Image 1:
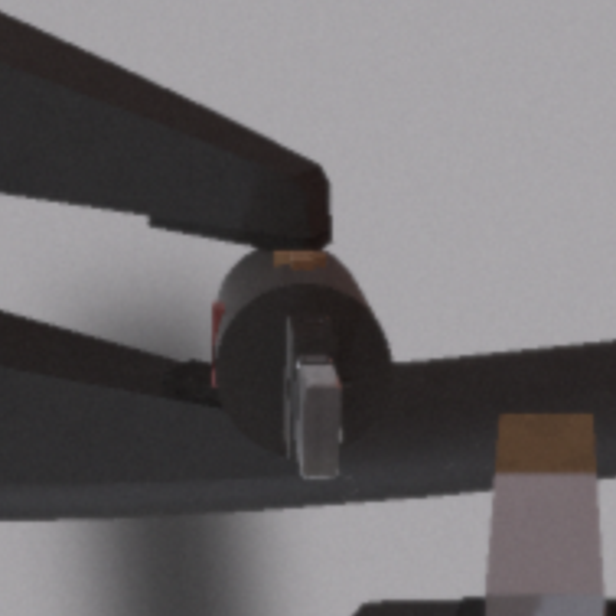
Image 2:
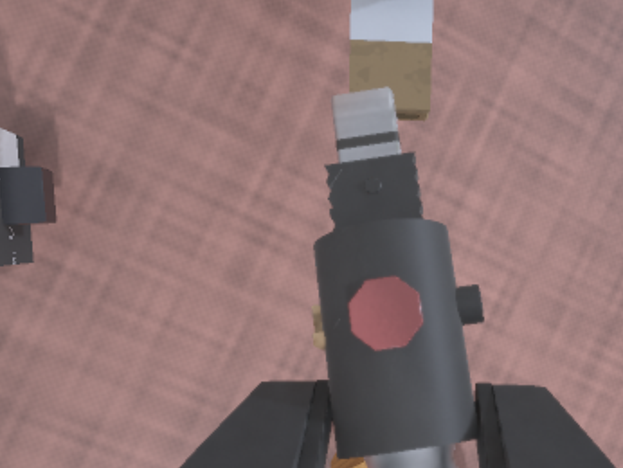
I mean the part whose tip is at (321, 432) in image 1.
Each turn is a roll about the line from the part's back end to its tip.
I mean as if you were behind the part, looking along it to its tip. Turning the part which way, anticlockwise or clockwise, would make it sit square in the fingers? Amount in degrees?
4 degrees clockwise

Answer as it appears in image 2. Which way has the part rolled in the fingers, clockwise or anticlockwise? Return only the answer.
Anticlockwise

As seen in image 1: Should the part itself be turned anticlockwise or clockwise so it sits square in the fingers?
Anticlockwise

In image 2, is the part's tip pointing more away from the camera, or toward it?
Away

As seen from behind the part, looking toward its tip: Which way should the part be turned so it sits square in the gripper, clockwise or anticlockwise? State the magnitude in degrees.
4 degrees clockwise
